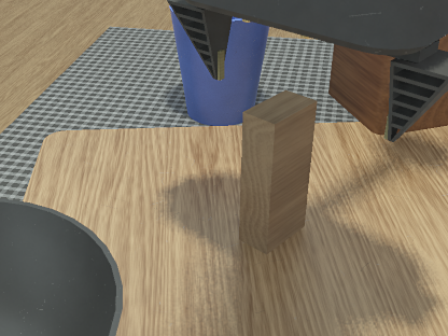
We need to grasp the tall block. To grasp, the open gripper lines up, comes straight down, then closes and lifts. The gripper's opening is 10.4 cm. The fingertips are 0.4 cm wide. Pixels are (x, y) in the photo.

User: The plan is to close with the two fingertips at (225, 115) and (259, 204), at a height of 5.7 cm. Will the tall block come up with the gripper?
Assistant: No
